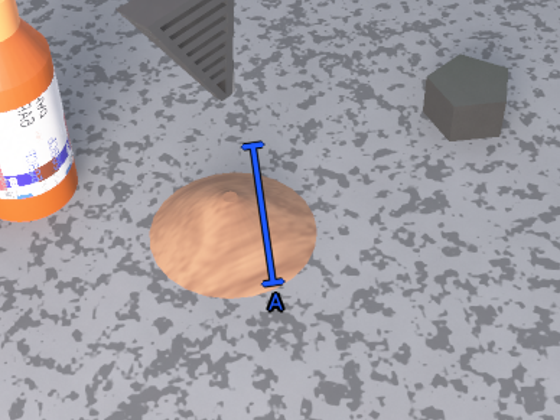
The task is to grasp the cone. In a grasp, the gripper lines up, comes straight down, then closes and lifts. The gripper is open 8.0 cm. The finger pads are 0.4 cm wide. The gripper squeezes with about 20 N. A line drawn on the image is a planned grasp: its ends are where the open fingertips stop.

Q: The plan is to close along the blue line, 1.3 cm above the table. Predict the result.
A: It slips out as the fingers close.
